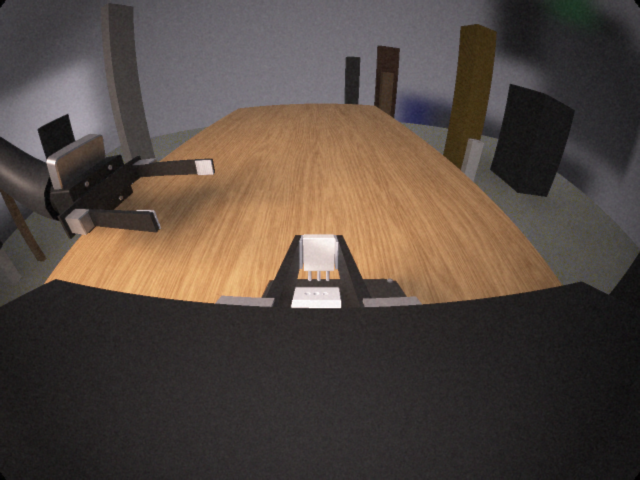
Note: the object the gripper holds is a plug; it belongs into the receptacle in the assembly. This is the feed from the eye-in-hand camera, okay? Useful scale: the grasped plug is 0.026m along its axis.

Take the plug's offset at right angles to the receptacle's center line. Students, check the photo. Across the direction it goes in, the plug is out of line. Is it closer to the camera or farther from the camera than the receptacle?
Farther
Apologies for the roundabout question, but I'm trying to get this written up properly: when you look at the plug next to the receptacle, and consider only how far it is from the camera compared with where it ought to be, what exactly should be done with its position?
Move it closer to the camera
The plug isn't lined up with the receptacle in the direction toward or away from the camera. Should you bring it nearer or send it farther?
Nearer
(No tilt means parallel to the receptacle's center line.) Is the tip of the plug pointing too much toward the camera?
No
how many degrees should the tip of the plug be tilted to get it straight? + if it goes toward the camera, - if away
+6°
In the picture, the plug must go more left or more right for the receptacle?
More left
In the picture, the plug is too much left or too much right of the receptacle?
Too much right
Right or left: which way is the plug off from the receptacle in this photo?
It's off to the right.
